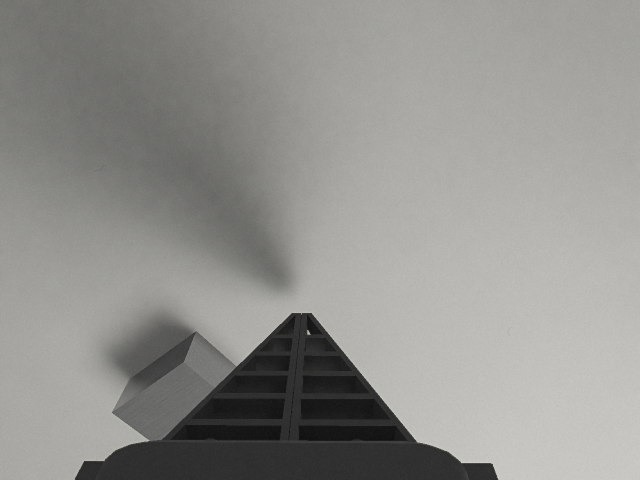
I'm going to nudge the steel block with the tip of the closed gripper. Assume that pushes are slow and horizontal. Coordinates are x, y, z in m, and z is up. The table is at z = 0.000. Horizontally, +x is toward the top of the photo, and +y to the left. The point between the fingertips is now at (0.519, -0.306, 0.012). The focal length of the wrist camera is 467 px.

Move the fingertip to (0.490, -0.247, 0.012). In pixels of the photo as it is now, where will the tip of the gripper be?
(166, 374)

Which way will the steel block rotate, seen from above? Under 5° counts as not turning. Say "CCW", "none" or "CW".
CCW
